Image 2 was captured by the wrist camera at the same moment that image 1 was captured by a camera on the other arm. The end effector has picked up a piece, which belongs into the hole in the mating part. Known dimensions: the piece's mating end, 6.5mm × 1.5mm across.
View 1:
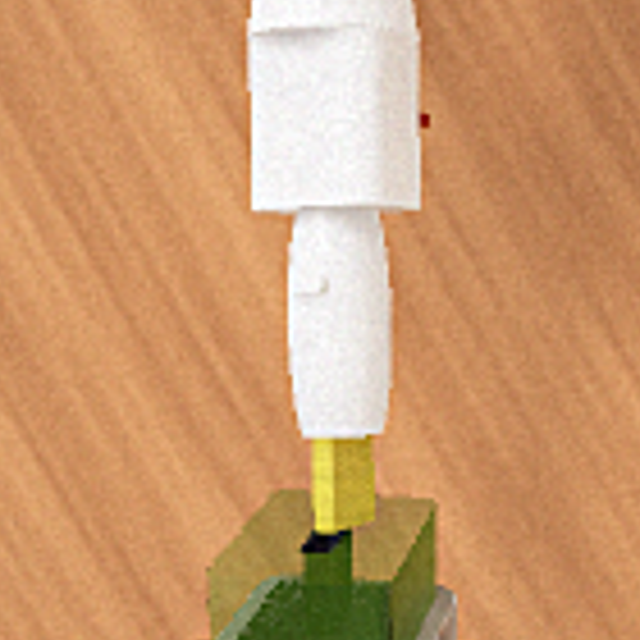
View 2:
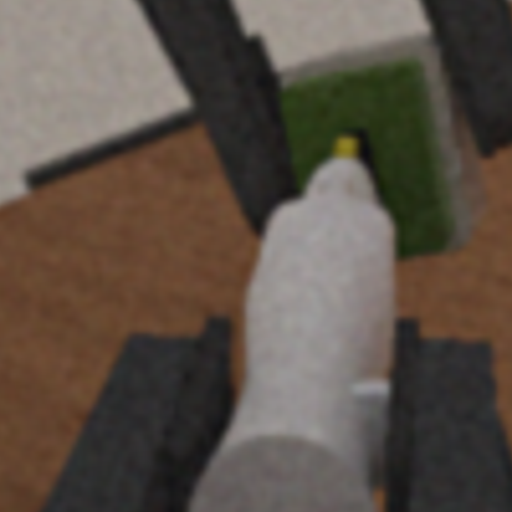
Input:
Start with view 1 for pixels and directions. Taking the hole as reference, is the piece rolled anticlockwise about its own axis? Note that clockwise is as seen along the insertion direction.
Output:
No
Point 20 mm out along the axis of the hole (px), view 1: (320, 254)
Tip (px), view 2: (347, 171)
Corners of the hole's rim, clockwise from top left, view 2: (346, 134), (365, 130), (380, 203), (361, 207)
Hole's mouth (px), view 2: (363, 169)
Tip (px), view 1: (345, 525)
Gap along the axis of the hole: 0.1 cm
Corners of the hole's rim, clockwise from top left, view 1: (326, 517), (351, 518), (327, 552), (302, 550)
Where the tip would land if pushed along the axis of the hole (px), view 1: (346, 536)
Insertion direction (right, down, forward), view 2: [0.13, 0.01, 0.99]
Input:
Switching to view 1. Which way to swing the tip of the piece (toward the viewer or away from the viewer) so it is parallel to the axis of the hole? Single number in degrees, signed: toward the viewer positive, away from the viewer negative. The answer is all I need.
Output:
-13
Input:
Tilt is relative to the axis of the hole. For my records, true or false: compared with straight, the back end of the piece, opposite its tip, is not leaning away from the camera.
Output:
False
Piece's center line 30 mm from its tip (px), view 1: (335, 96)
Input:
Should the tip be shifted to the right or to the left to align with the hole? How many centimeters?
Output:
Left, 0.1 cm
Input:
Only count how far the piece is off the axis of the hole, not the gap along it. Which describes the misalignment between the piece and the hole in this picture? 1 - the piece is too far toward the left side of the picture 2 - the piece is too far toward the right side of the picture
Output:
2
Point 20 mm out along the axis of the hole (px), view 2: (325, 201)
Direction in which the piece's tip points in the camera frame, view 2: [0.02, -0.19, 0.98]
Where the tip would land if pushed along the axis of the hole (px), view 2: (348, 170)
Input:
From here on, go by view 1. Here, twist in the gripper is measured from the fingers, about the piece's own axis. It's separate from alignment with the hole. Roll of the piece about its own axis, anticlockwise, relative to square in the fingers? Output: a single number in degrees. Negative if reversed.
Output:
0
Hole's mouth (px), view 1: (327, 534)
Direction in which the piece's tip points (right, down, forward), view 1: [0.03, 1.00, -0.02]
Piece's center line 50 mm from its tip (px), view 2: (304, 420)
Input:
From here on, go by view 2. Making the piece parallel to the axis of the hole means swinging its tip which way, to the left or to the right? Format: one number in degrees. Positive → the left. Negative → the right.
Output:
-6
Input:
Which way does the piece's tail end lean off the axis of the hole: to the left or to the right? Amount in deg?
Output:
Right, 6°
